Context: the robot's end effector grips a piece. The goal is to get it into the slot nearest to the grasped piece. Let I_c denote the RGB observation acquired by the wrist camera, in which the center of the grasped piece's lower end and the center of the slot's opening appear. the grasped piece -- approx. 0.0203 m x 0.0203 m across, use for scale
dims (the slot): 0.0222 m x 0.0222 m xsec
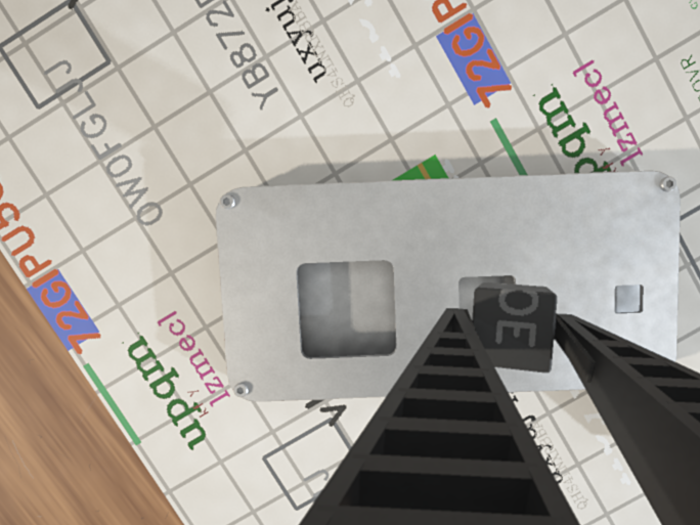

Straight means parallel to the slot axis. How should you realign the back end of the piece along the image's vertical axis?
Tilt it down
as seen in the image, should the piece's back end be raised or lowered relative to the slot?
it should be lowered.
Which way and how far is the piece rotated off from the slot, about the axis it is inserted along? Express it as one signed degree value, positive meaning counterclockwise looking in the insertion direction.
-5°
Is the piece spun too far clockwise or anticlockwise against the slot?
clockwise
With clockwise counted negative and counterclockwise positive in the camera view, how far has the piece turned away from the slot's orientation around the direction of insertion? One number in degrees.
-5°
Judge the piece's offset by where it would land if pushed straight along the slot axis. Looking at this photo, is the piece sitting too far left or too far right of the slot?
It's sitting too far left.
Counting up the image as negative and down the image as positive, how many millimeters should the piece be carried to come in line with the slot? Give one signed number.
+1.6 mm
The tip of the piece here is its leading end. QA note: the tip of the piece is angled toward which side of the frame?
Right
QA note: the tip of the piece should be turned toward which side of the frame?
Left
